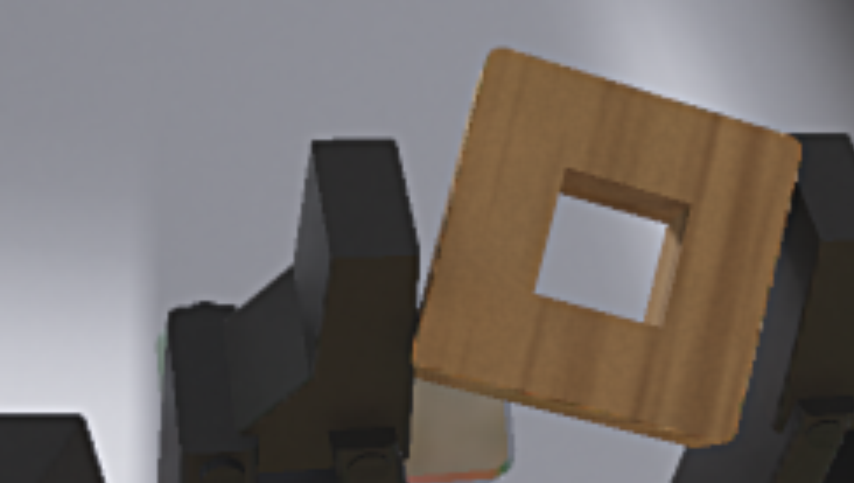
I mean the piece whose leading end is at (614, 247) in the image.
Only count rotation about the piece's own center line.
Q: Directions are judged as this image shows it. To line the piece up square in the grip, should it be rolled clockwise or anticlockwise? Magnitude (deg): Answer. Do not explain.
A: anticlockwise, 18°

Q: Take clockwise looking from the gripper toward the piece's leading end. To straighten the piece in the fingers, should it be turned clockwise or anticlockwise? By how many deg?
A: clockwise, 18°

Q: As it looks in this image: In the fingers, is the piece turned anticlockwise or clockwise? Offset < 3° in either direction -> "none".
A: clockwise

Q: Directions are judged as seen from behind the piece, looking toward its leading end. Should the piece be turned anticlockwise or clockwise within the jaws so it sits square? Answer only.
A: clockwise

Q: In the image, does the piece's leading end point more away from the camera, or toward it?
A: toward
